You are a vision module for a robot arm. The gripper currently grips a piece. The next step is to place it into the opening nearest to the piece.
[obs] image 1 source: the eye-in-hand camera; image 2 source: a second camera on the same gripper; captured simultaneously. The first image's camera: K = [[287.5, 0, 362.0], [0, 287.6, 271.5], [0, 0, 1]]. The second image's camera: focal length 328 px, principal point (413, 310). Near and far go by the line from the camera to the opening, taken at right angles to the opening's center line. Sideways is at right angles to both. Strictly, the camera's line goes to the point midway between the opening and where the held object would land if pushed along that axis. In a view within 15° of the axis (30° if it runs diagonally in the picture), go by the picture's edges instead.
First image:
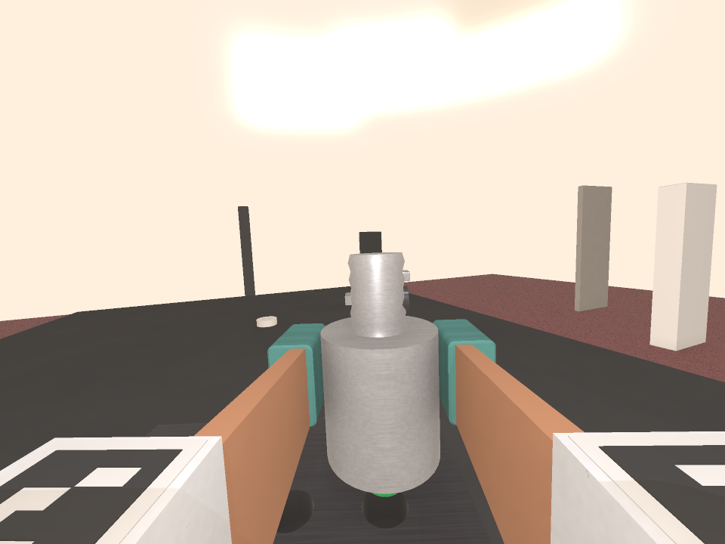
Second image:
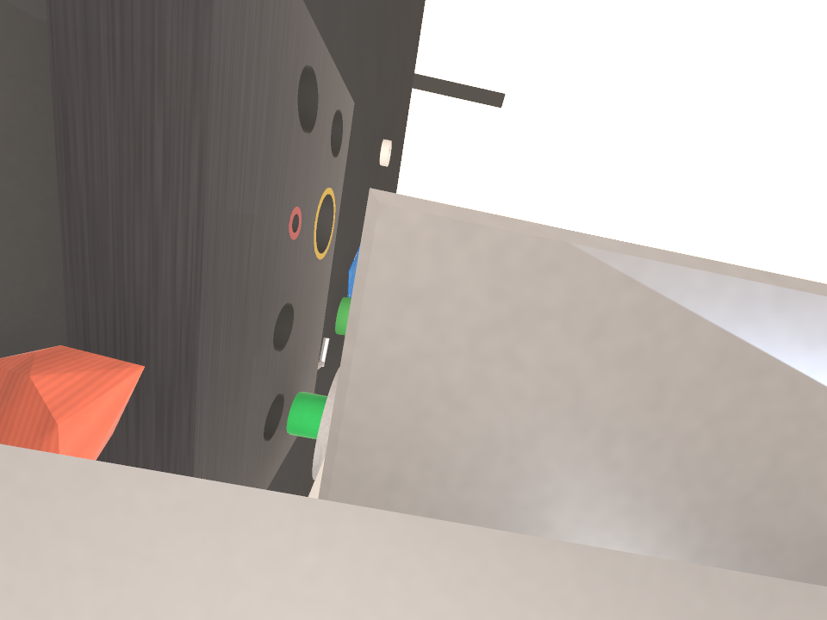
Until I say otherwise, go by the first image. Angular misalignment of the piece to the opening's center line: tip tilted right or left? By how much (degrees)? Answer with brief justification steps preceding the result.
Tip at (384, 479)
50 mm back along its center line: (377, 300)
If it were straight, that would be at (377, 300)
The difference has a component of 0.0 px right
At about 3.87 px/mm, that's 0.0 / 3.87 = 0.0 mm
Its back end leans asin(0.0 / 50) = 0° that way
Final answer: 0°
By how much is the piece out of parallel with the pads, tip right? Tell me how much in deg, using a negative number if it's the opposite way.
0
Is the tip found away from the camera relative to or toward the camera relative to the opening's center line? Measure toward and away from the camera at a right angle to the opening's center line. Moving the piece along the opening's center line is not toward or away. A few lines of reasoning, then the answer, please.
The first image: tip at (384, 479), opening at (384, 505)
The second image: tip at (294, 412), opening at (274, 416)
Let g be the gap along the axis, d the offset away from the first image's camera, and s the offset to the right in the first image
s ≈ 0.1 mm
In the first image it looks 5.5 mm out along the axis: 0.71 g + 0.7 d = 5.5
In the second image it looks 4.6 mm out along the axis: 0.96 g + 0.23 d + 0.15 s = 4.6
Solving: g = 3.8 mm, d = 4.0 mm
Final answer: away
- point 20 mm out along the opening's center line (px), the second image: (350, 430)
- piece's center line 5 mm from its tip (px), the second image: (312, 415)
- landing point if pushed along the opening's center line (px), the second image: (280, 409)
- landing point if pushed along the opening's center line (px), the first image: (384, 492)
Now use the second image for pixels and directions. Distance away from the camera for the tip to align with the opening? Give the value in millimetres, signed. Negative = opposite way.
-3.4
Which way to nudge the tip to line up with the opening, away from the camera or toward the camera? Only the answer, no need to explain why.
toward
